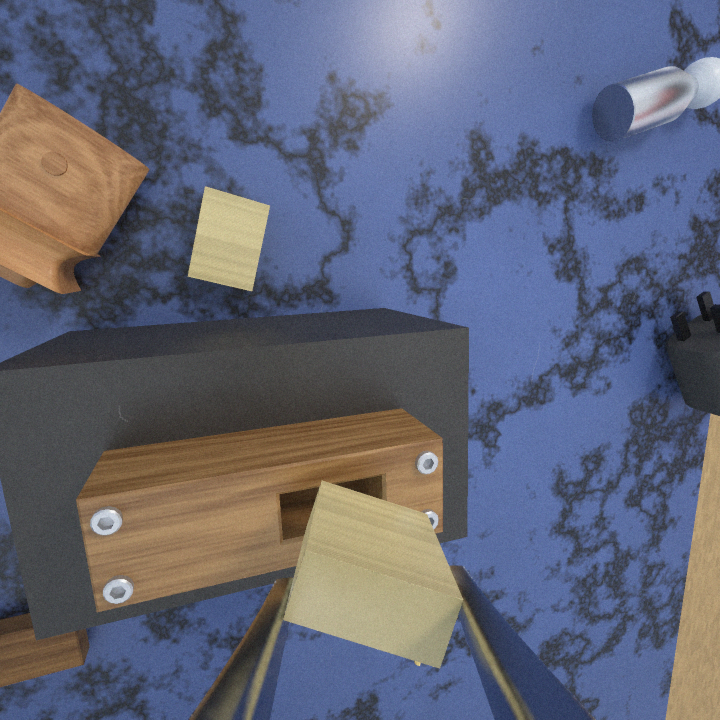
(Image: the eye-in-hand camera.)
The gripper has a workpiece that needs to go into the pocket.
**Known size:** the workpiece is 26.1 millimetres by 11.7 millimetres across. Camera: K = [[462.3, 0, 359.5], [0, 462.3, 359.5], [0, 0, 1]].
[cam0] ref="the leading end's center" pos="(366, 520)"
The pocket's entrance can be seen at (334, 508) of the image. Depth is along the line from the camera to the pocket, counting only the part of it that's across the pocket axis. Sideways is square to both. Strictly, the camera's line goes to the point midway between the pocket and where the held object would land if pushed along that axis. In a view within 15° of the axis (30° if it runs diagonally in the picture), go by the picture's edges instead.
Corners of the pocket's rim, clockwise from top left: (279, 495), (383, 476), (384, 520), (283, 542)
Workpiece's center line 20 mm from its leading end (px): (369, 560)
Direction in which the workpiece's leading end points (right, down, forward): [-0.01, -0.04, 1.00]
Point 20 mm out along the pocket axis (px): (357, 553)
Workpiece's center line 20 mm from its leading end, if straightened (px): (399, 573)
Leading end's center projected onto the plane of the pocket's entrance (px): (352, 498)
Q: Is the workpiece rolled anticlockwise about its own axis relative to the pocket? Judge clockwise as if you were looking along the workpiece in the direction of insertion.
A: No
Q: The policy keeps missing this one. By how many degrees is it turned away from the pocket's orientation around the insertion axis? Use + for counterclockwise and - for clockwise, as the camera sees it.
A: -22°
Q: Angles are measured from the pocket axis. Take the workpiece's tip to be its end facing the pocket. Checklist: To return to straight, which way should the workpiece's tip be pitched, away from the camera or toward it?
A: The tip should be pitched 16° toward the camera.
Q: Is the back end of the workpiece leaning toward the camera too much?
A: Yes
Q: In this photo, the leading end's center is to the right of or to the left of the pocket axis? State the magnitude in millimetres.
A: 5 mm right
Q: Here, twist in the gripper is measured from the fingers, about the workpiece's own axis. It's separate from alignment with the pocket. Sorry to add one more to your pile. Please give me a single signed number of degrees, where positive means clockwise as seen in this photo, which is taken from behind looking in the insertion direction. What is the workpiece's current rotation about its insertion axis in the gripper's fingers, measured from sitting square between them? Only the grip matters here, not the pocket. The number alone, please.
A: 22
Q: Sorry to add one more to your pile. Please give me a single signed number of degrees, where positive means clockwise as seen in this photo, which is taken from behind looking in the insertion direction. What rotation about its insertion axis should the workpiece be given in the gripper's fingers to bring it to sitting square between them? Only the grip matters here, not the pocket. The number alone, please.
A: -22
